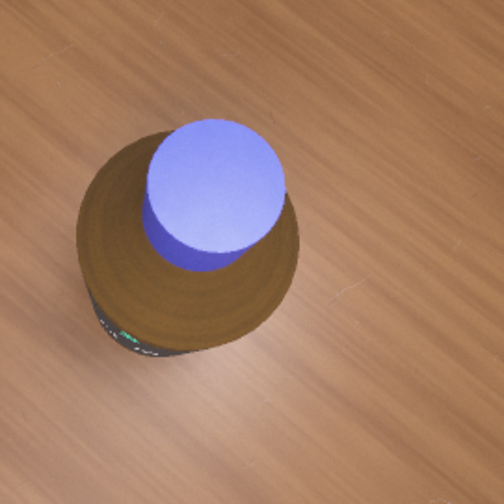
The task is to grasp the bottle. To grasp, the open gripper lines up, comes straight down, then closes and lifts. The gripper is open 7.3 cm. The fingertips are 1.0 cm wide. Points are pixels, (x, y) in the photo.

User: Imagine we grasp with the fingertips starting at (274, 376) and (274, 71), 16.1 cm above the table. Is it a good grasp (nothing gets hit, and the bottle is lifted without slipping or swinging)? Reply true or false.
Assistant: false
